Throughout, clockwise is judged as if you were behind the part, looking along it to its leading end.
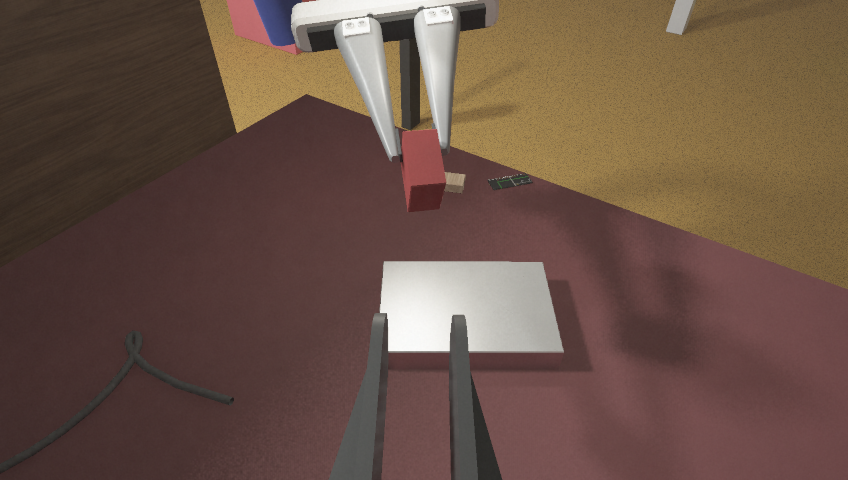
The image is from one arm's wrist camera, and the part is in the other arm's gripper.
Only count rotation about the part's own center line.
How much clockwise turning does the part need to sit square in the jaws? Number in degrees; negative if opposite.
6.8
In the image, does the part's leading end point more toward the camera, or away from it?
toward
